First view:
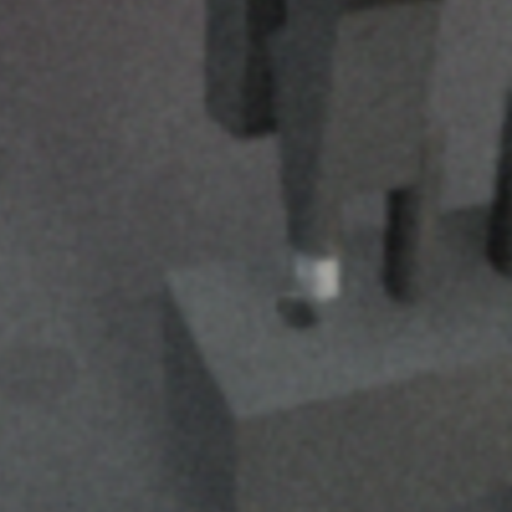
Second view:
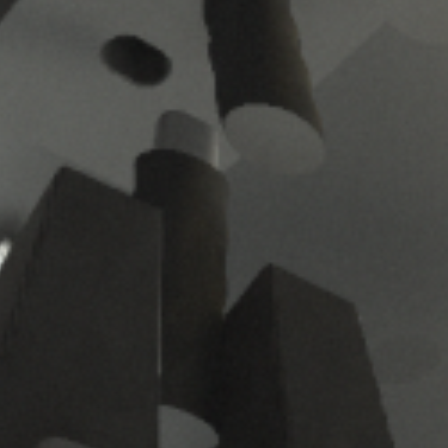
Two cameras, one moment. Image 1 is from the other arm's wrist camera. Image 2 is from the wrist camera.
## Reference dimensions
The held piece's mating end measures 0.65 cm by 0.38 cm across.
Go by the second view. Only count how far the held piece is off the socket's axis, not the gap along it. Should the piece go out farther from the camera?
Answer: No

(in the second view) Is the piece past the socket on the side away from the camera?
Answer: Yes

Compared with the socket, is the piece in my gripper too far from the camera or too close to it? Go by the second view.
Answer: It's too far from the camera.

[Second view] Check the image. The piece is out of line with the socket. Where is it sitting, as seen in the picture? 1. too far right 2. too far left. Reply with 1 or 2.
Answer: 1

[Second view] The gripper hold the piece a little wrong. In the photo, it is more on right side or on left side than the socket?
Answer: Right side

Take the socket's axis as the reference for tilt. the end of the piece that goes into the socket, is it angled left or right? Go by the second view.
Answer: right

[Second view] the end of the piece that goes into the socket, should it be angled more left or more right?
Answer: left

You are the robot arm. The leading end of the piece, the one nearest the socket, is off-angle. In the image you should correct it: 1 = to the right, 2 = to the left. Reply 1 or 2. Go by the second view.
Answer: 2

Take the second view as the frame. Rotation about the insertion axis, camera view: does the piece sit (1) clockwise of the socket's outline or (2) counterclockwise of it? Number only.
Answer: 2

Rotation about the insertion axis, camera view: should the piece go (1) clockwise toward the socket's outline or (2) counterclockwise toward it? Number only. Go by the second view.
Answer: 1
